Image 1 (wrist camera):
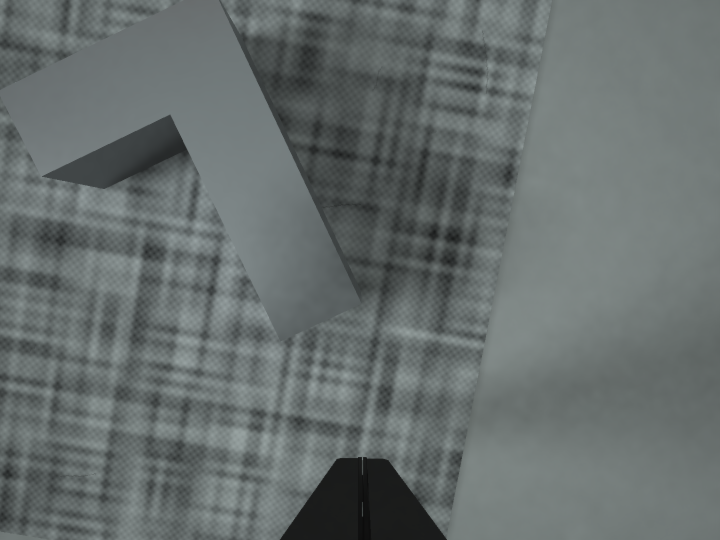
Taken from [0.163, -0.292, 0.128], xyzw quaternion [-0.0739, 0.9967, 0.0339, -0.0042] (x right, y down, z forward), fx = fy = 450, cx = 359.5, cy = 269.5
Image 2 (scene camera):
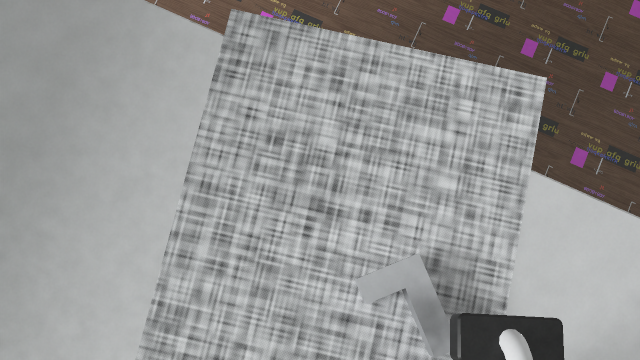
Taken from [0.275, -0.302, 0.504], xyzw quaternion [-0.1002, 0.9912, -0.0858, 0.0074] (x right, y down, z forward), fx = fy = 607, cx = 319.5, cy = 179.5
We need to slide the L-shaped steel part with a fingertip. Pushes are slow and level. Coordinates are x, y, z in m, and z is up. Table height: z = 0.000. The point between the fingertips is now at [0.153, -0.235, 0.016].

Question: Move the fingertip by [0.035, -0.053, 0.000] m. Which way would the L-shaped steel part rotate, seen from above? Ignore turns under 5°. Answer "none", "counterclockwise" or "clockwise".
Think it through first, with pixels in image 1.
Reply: The push goes from [362, 465] to [253, 243].
In image 1, it goes mostly up.
The center of mass is at [217, 159]. Projected to the push's height, it's at [213, 157].
The push's line passes through the center of mass.
Pushing up, through the center of mass, slides it with almost no turn.
Answer: none

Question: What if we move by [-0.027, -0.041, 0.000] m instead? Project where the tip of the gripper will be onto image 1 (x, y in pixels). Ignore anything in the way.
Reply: [492, 324]

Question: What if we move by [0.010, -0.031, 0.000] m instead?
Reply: [341, 343]

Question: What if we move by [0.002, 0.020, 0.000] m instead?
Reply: [343, 536]

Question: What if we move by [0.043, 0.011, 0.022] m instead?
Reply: [155, 536]
